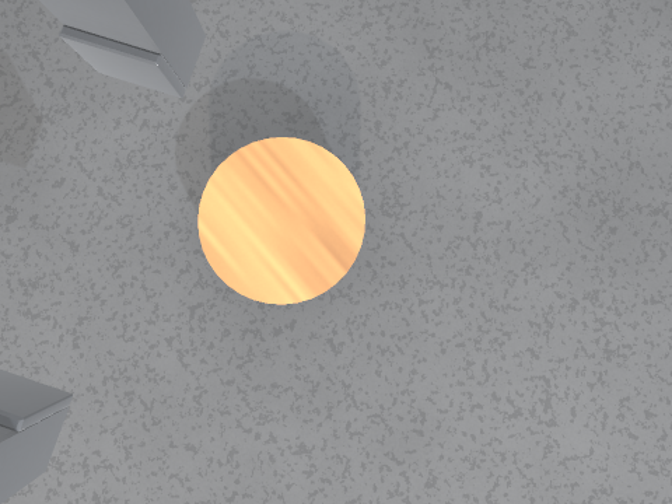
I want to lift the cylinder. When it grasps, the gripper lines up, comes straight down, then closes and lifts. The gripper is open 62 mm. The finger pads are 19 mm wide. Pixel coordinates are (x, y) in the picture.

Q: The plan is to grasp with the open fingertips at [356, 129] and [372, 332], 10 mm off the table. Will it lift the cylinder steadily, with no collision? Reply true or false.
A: false
